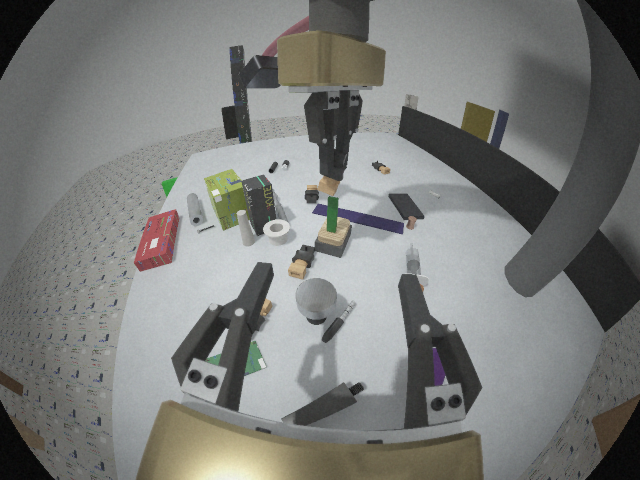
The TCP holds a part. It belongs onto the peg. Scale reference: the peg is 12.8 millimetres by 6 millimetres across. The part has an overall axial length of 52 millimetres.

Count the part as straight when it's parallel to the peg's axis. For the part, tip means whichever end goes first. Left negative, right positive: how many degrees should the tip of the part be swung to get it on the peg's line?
12°
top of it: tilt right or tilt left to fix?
left
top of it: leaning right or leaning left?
right
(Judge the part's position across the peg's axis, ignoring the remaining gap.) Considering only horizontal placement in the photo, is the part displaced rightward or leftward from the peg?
It's displaced leftward.
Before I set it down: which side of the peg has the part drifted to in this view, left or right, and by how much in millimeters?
Left, 8 millimeters
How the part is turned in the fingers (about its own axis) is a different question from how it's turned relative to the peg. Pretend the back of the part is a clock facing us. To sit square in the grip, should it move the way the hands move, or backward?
It should move the way the hands move, 17°.
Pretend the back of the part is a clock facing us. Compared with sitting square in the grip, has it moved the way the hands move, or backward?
It has moved backward, 17°.
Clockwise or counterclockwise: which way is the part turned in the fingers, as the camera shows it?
counterclockwise
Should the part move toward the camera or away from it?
away
